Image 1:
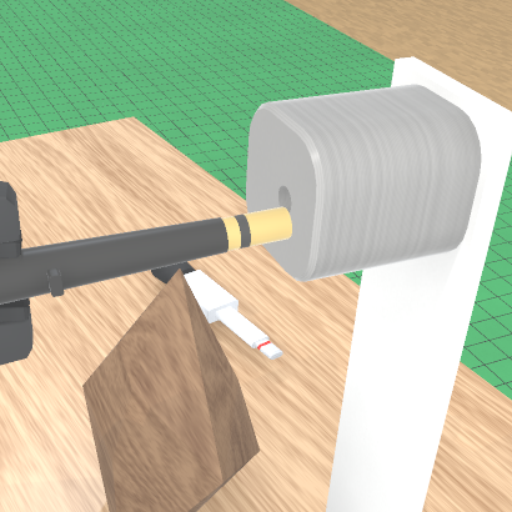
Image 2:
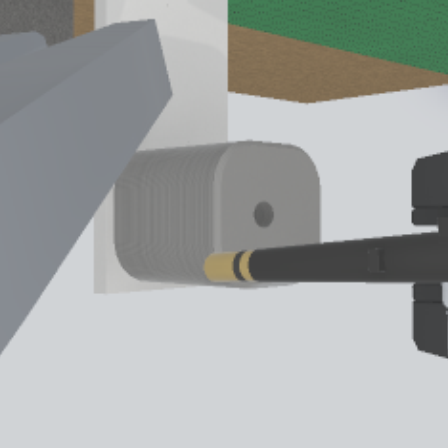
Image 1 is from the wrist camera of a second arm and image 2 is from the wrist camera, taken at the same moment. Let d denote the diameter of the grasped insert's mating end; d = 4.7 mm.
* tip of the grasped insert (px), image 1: (286, 222)
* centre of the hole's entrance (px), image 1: (284, 200)
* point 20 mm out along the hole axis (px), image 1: (176, 218)
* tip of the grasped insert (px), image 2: (214, 267)
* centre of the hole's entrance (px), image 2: (263, 214)
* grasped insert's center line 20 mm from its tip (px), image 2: (311, 263)
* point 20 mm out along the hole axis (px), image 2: (343, 213)
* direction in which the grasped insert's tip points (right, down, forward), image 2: [-0.83, 0.07, 0.56]
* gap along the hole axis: 11.0 mm
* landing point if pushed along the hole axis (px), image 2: (171, 265)
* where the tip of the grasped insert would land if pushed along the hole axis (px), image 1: (352, 210)
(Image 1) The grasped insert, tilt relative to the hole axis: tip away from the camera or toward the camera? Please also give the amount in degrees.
toward, 5°
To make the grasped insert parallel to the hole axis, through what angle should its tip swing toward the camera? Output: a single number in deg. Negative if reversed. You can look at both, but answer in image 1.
-5
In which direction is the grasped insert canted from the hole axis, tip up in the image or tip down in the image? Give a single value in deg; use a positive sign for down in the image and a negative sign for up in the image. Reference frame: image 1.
-1
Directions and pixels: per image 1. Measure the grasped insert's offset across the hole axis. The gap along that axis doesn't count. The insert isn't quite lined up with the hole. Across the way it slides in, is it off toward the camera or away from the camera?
toward
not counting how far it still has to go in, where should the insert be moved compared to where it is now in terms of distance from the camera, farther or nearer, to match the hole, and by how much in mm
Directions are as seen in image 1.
farther, 22.8 mm
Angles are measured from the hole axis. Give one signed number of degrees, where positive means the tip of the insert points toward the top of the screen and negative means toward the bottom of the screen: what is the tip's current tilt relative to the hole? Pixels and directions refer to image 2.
-4
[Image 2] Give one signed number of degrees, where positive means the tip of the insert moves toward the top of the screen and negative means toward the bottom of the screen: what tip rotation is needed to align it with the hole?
4
